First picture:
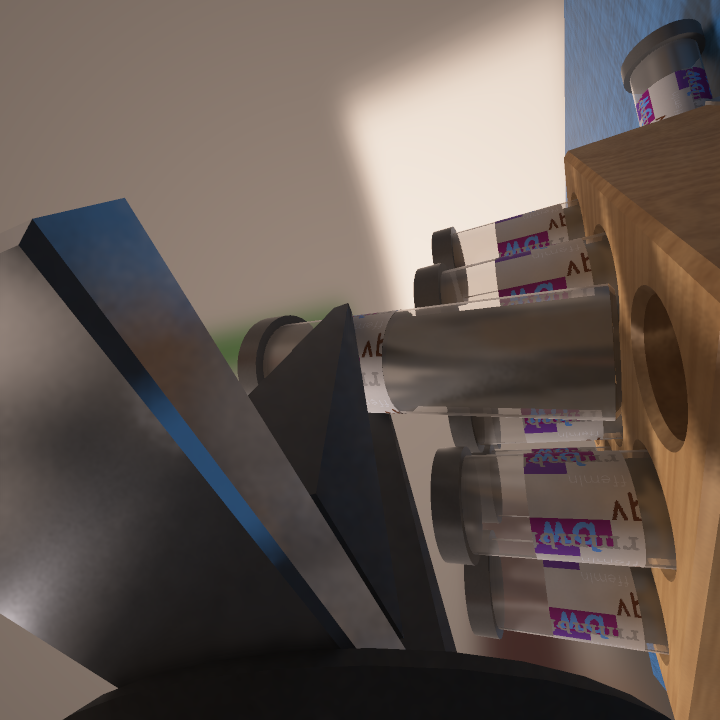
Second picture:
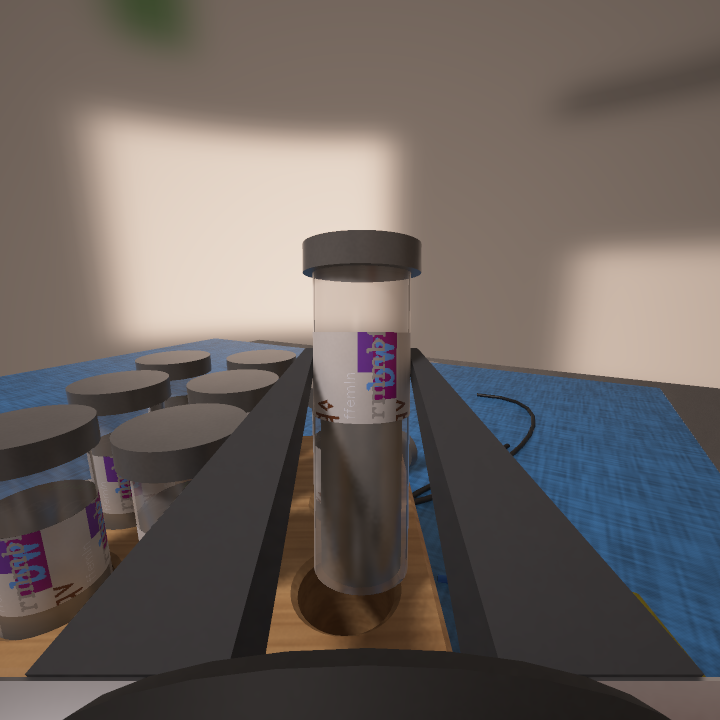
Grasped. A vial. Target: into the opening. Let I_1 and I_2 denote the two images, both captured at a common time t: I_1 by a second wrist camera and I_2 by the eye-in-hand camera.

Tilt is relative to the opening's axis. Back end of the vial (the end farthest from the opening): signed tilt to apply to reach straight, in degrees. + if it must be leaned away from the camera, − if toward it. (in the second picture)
-9°

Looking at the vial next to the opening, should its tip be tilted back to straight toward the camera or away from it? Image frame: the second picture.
Its tip should be tilted back away from the camera.

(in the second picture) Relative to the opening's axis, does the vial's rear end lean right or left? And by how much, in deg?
Right, 1°

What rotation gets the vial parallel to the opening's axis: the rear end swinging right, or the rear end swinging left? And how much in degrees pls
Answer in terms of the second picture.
Left, 1°
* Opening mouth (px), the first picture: (654, 367)
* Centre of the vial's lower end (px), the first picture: (616, 351)
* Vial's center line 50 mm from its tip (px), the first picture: (396, 361)
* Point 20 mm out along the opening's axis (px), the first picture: (544, 379)
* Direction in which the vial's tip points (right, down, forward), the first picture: [0.85, -0.04, -0.53]
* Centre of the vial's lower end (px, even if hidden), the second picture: (360, 566)
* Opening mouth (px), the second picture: (346, 585)
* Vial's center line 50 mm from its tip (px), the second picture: (361, 402)
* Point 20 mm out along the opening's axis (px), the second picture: (345, 527)
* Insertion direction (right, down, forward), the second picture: [0.01, 0.98, 0.22]
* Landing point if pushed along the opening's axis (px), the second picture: (361, 583)
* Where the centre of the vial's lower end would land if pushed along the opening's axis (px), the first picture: (653, 347)
